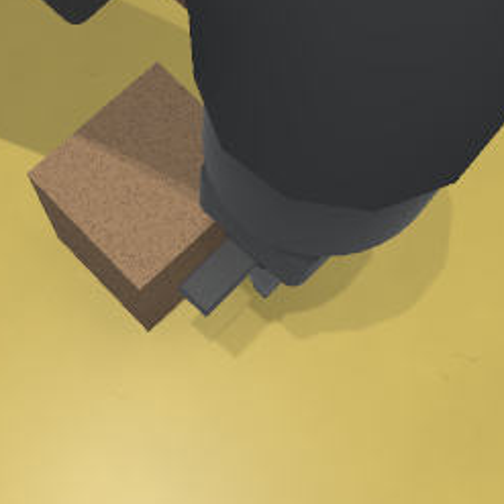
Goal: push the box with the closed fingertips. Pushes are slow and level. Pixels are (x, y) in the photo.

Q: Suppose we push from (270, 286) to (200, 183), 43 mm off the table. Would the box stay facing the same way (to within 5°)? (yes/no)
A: no

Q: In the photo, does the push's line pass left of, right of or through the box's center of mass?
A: Right of it

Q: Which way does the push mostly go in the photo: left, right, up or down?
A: up
